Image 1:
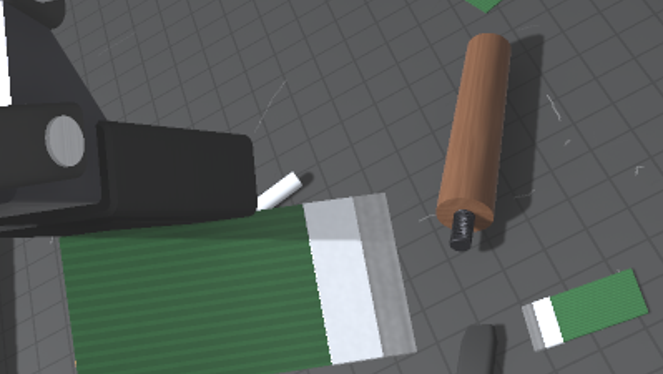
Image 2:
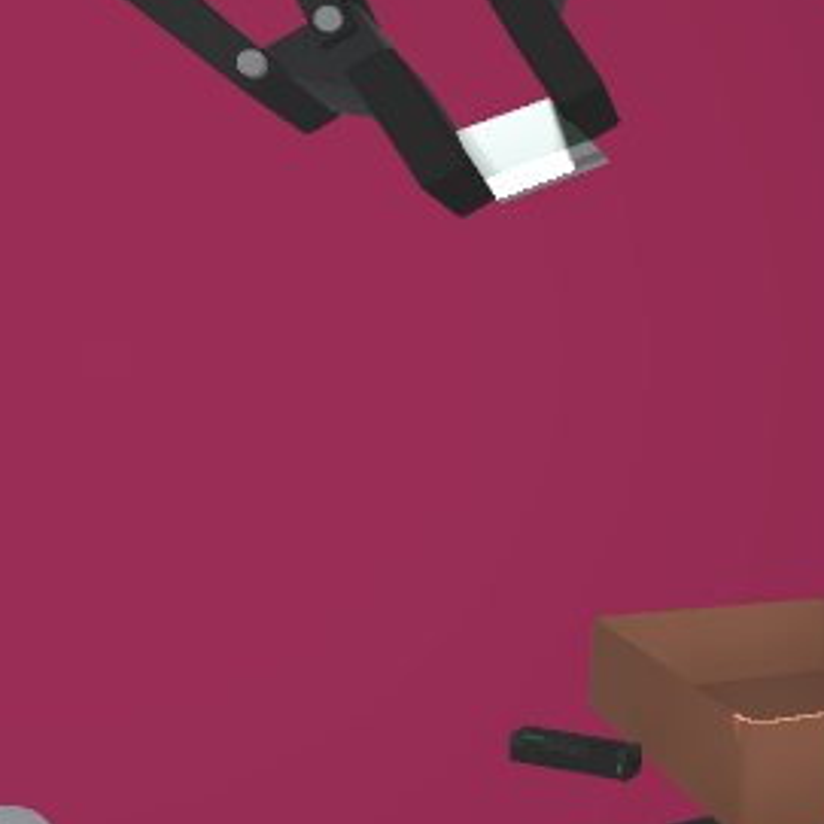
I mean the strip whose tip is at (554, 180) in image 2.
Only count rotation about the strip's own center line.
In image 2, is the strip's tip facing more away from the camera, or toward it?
toward

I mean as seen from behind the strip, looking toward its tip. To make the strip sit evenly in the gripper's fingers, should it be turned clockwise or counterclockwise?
clockwise
